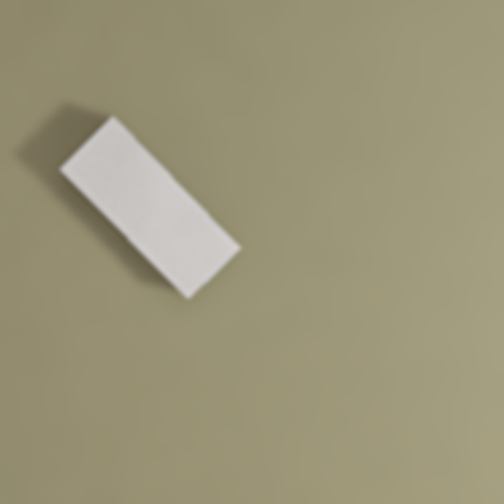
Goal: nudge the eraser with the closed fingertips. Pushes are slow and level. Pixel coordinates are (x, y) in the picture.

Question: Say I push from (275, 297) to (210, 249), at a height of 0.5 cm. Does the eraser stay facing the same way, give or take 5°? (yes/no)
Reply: yes
